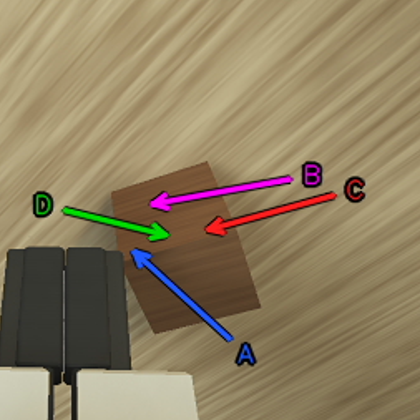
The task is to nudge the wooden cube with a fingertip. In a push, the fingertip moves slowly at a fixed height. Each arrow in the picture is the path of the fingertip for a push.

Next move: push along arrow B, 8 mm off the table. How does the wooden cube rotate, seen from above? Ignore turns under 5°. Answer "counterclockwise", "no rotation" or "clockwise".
counterclockwise

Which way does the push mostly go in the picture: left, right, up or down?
left

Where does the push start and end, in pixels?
From (289, 179) to (153, 203)
